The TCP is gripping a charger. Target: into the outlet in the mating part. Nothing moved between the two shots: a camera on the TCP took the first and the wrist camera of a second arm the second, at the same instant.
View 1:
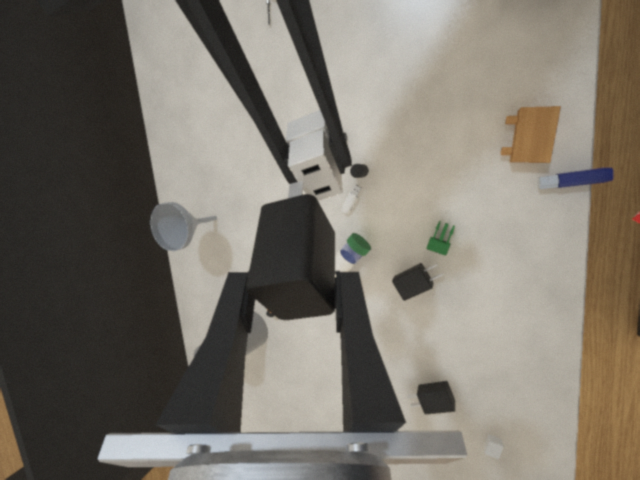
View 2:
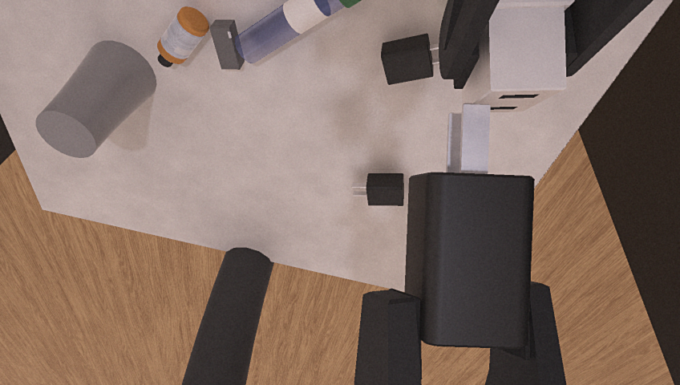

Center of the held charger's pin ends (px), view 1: (302, 192)
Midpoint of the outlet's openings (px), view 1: (316, 180)
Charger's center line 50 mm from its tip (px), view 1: (293, 290)
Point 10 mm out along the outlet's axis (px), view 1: (316, 195)
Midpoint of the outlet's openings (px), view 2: (508, 102)
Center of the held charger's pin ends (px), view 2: (467, 108)
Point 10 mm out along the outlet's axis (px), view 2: (509, 143)
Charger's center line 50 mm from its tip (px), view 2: (460, 308)
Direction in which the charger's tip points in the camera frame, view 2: [0.04, -1.00, 0.00]
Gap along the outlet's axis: 0.5 mm
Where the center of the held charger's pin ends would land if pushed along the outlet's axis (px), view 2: (467, 106)
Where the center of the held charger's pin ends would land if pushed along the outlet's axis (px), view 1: (302, 192)
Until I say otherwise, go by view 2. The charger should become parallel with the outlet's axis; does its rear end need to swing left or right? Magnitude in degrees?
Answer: Right, 4°
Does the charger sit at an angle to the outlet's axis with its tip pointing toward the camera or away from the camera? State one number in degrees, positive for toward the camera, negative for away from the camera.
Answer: 0
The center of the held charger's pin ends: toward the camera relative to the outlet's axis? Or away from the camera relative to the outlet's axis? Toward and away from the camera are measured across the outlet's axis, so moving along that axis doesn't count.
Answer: Away
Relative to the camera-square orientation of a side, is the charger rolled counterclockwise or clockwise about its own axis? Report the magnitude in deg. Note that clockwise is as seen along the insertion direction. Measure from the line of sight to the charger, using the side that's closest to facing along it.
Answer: Clockwise, 17°
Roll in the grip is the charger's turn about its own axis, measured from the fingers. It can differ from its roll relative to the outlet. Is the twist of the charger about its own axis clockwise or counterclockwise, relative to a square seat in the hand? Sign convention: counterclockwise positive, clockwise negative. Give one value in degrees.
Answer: +21
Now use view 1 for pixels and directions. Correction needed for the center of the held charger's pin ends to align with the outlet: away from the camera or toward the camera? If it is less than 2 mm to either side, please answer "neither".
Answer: Toward
